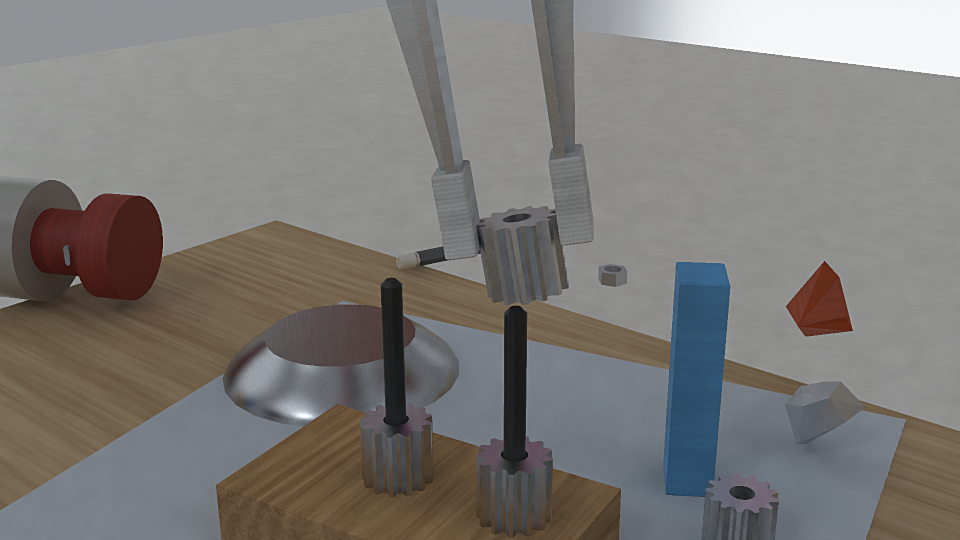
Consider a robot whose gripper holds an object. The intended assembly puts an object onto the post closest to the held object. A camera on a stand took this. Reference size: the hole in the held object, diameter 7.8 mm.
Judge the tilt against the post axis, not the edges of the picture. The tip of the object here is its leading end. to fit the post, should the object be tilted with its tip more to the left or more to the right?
left
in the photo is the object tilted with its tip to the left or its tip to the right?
right
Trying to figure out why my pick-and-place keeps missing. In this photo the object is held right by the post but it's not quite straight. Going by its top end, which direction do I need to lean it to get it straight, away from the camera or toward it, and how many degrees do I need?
Toward the camera, 3°
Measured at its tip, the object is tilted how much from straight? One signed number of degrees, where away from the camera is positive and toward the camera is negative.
-3°
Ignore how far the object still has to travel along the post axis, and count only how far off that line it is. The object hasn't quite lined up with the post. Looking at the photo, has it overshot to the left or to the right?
It has overshot to the right.
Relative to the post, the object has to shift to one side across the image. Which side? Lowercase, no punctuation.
left
